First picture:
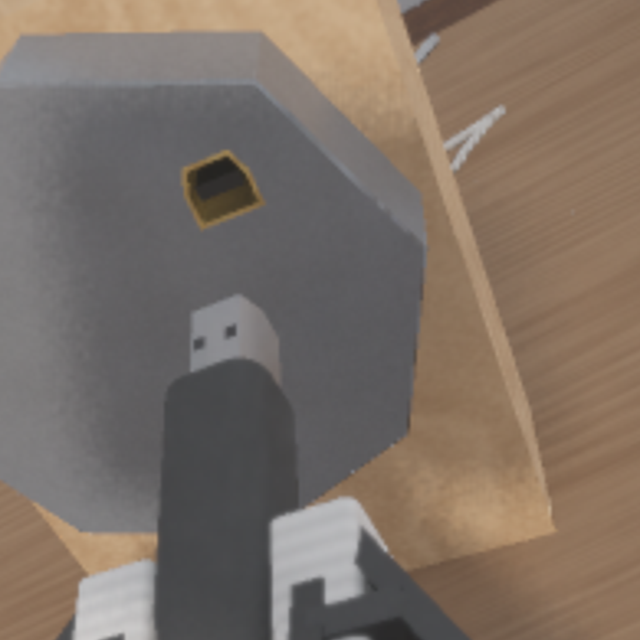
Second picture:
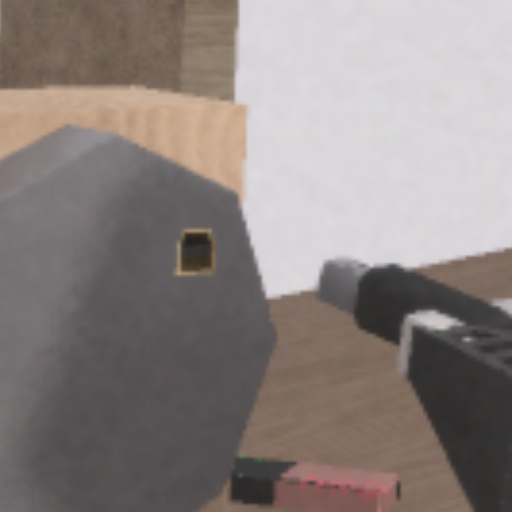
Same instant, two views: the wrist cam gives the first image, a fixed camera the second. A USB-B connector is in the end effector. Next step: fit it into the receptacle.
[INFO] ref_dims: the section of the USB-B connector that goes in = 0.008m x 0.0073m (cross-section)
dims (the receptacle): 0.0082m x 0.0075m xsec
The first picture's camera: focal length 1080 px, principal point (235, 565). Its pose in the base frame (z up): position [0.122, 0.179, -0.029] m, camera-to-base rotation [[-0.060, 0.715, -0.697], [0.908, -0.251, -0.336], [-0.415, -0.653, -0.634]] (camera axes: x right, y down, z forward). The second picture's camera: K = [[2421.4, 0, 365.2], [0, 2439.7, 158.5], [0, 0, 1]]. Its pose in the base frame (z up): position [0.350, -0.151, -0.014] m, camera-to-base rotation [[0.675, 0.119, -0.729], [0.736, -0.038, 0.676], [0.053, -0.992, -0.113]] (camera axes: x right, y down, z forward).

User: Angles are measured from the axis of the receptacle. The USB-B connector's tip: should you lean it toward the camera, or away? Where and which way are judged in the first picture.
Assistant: away
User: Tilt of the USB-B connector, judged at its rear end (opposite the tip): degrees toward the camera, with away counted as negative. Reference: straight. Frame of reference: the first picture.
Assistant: -6°
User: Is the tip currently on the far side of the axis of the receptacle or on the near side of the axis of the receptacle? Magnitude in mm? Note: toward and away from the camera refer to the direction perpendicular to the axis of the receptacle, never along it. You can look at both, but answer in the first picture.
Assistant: 2.5 mm to the near side
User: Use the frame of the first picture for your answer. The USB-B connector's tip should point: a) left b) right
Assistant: b
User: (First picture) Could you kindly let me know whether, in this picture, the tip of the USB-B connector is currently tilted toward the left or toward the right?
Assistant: The tip is tilted toward the left.
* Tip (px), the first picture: (230, 326)
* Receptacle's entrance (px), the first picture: (219, 188)
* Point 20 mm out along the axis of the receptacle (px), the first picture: (207, 267)
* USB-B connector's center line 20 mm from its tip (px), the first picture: (230, 462)
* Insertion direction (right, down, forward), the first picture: [0.06, -0.71, 0.70]
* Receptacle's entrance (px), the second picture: (196, 251)
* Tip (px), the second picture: (334, 277)
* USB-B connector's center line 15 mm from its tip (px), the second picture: (388, 300)
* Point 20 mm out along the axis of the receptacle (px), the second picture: (262, 267)
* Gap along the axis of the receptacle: 35.4 mm
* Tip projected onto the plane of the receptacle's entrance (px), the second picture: (213, 249)
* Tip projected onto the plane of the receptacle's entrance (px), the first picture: (248, 175)
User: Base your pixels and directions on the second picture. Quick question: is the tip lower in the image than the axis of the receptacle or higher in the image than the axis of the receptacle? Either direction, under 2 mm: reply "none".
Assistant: none
